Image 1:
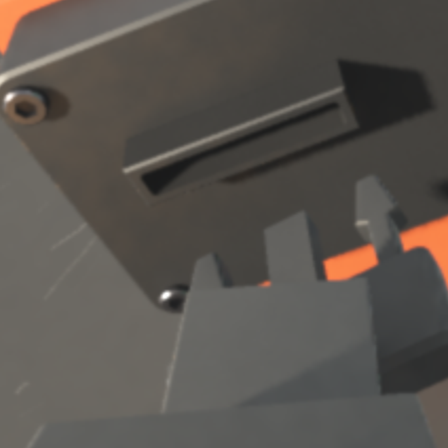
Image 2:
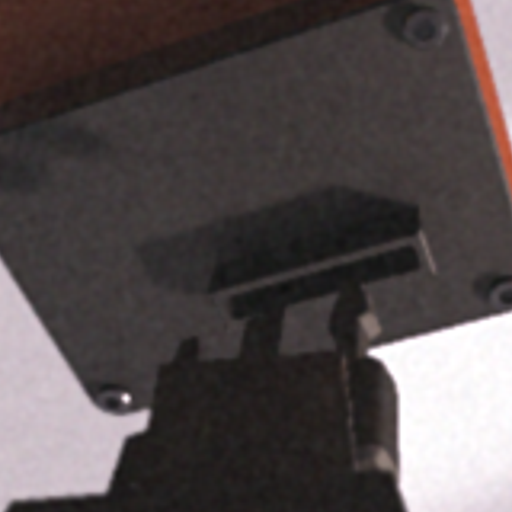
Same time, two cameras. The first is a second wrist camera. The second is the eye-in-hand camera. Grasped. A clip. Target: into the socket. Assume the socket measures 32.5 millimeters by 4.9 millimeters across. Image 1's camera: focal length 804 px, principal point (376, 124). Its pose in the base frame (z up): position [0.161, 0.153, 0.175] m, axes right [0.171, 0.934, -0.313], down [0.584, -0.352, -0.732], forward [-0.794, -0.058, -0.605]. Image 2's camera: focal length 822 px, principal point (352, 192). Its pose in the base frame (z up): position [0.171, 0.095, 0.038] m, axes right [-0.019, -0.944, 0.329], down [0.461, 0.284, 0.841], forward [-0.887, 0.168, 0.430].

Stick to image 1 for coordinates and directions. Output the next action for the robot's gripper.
Tilt the clip's tail end 3.1° away from the camera, pivoting on its leading end. Twist it 5.7° clockwise, as seen from its tail end. Move the clip 6 mm left and 3 mm towards the camera. Then slide it straight in.
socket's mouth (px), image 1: (243, 149)
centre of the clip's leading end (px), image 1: (291, 227)
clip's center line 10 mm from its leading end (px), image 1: (298, 276)
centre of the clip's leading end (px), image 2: (273, 321)
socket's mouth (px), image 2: (320, 283)
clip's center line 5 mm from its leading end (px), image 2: (269, 344)
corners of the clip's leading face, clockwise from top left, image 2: (178, 341), (359, 276), (372, 299), (194, 362)
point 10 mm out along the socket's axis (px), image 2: (317, 321)
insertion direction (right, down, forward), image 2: [0.02, -0.46, 0.89]
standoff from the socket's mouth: 15 mm
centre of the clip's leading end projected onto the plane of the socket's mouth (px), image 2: (283, 265)
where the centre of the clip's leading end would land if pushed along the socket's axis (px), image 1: (282, 163)
